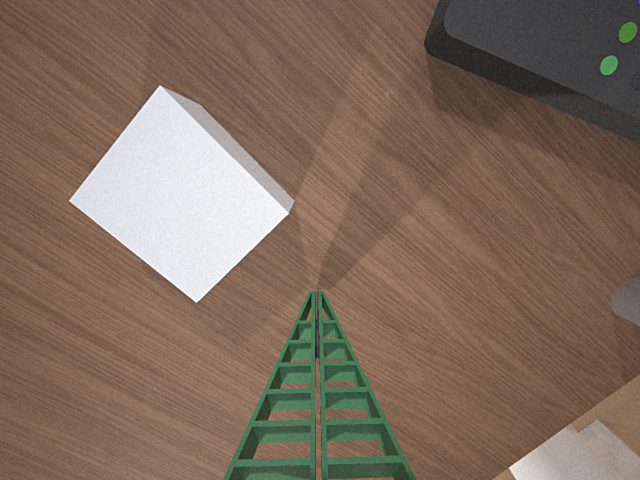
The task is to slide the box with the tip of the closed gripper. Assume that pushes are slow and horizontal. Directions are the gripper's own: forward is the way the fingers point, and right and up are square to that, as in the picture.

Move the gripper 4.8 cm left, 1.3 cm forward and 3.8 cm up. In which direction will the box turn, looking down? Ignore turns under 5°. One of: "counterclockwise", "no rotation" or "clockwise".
clockwise
